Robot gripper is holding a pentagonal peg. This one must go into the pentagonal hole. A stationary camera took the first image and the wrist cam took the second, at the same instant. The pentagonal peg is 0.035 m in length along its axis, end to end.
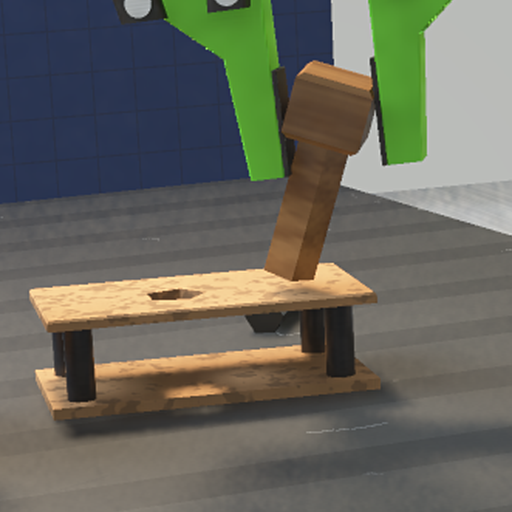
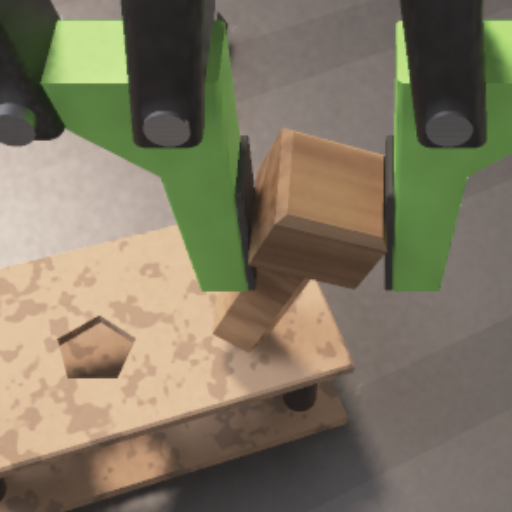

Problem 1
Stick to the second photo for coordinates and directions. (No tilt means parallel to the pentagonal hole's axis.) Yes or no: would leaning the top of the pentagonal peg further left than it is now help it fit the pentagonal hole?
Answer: yes
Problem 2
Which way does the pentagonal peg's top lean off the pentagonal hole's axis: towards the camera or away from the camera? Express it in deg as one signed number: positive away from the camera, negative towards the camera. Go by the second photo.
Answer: -8
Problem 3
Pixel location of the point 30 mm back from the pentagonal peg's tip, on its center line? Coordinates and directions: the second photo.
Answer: x=319, y=209
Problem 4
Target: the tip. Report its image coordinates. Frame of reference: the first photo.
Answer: x=287, y=272
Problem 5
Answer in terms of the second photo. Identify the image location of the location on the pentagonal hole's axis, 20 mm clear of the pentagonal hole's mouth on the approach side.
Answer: x=78, y=263
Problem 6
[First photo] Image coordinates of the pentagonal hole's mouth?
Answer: x=175, y=294
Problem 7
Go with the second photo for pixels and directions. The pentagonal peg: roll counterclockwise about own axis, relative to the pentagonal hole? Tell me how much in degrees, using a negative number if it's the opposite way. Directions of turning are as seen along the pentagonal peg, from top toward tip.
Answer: -21
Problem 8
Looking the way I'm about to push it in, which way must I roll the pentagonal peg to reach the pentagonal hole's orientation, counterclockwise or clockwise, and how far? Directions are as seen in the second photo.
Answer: Counterclockwise, 21°.
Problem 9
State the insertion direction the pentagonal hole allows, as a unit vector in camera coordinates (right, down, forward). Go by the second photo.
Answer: [-0.09, 0.62, 0.78]
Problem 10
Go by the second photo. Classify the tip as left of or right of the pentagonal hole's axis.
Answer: Right
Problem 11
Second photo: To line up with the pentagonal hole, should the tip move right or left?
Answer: Left
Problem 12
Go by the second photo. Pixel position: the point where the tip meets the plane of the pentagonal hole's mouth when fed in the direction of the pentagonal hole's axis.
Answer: x=241, y=332
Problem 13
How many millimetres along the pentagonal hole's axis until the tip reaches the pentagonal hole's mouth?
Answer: 2.9 mm
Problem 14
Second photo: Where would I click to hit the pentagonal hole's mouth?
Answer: x=95, y=349
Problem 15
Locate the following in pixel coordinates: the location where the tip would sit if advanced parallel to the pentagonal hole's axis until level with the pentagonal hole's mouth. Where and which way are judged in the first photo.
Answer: x=288, y=288
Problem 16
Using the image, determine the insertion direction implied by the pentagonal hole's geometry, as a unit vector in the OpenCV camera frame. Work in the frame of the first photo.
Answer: [0.06, 0.97, 0.22]
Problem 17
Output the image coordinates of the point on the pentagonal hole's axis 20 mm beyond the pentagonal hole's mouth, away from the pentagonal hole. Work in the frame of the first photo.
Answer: x=168, y=179
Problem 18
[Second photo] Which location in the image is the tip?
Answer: x=241, y=321
